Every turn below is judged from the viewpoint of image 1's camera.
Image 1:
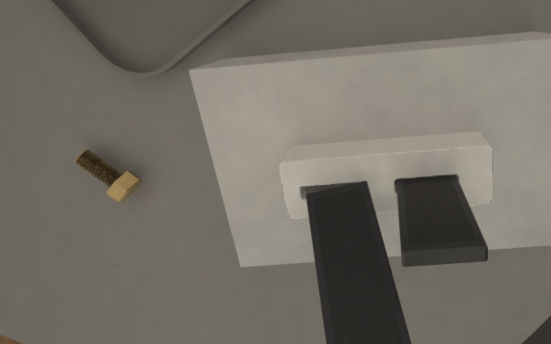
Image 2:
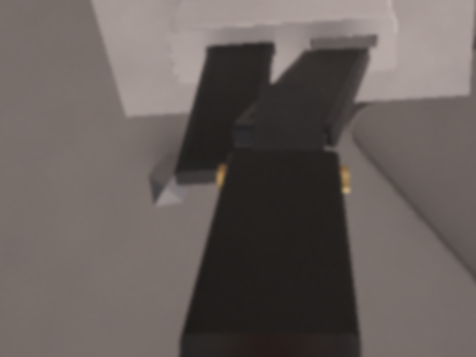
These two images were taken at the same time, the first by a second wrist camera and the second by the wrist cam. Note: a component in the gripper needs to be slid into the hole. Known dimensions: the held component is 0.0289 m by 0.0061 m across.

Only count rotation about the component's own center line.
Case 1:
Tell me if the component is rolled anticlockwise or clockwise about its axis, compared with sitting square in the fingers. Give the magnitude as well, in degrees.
anticlockwise, 11°
